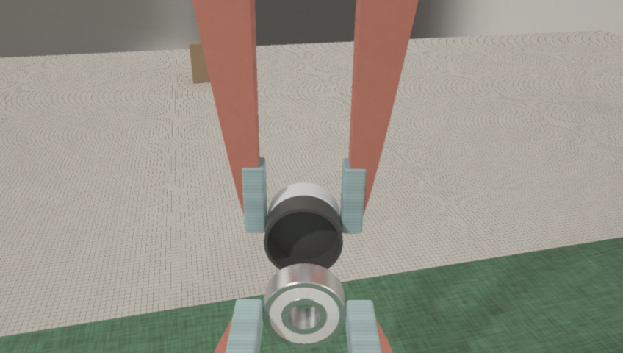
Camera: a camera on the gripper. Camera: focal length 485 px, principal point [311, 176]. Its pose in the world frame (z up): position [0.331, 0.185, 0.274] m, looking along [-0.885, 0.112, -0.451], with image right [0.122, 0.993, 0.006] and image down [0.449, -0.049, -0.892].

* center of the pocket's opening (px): [303, 243]
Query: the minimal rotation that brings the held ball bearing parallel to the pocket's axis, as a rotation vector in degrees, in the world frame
[0, 0, 0]
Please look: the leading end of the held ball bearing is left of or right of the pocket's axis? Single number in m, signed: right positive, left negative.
0.001
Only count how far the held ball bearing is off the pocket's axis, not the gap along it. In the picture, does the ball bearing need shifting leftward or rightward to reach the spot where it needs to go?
It needs shifting leftward.
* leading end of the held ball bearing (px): [304, 296]
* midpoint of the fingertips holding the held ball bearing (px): [304, 312]
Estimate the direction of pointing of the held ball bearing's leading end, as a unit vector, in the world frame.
[-0.99, 0.11, -0.04]
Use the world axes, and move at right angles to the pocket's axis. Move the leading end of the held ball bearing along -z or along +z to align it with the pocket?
+z
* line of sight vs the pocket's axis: 32 degrees
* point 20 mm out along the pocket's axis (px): [302, 275]
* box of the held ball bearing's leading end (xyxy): [265, 263, 343, 327]
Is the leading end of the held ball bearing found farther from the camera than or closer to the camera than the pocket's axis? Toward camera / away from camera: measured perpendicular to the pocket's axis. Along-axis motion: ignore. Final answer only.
farther
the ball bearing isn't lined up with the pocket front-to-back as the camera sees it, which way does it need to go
forward, toward the camera
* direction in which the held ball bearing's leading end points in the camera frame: [-0.01, -0.41, 0.91]
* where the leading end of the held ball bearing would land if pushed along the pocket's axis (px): [304, 254]
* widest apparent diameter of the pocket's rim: 72 px
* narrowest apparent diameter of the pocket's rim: 62 px
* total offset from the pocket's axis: 0.005 m
